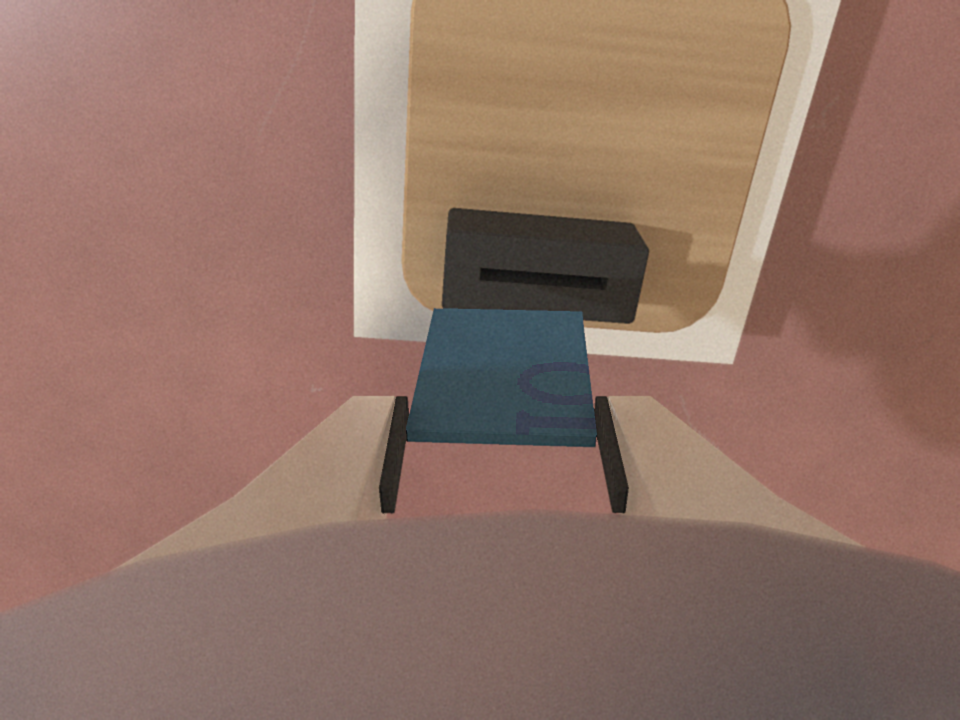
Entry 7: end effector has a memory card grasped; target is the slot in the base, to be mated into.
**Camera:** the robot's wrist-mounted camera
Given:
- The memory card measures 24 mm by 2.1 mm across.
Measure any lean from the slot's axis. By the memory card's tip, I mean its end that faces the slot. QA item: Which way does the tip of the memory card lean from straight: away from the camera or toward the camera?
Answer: The tip leans 3° toward the camera.
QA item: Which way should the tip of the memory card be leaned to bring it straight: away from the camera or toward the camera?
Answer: The tip should be leaned 3° away from the camera.
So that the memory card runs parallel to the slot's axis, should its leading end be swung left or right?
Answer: Left
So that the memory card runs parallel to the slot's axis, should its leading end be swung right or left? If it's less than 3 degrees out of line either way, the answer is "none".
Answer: Left
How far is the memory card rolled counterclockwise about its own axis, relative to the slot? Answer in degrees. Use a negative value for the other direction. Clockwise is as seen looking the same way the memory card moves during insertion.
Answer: 5
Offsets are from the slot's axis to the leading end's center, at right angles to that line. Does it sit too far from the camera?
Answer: No.
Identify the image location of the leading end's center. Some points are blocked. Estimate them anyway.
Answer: [507, 314]
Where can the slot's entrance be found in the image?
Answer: [544, 279]
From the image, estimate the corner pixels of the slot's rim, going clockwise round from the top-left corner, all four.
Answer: [480, 268], [608, 278], [606, 290], [479, 280]
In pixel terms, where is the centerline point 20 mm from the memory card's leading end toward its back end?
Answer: [503, 385]
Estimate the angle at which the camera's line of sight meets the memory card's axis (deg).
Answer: 29 degrees
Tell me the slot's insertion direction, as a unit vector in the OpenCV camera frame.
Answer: [-0.02, -0.49, 0.87]
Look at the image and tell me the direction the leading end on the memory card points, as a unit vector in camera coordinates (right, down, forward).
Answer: [0.05, -0.55, 0.83]
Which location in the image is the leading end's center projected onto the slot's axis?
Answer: [555, 330]
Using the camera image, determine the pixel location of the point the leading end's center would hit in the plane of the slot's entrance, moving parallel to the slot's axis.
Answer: [502, 265]
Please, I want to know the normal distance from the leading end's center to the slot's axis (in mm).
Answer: 8.5 mm
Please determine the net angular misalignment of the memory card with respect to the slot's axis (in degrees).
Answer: 6 degrees
